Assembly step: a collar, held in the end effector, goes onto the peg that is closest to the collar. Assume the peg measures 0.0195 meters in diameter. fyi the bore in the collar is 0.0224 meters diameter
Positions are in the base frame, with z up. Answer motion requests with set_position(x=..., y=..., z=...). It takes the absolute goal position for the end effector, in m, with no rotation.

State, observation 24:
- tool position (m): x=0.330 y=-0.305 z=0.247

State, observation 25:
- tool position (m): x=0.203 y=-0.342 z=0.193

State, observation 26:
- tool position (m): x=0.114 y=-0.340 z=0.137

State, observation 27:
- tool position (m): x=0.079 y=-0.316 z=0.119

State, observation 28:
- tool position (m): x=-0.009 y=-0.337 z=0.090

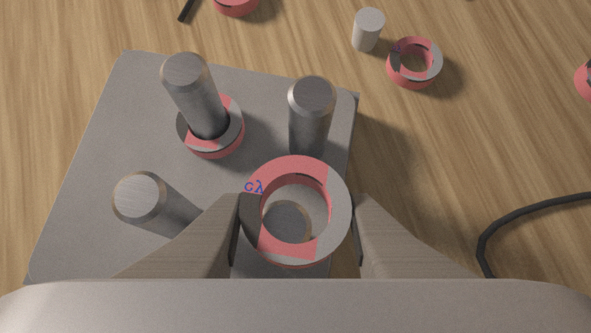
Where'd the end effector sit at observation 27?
x=0.079 y=-0.316 z=0.119
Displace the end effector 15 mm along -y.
set_position(x=-0.009, y=-0.352, z=0.090)
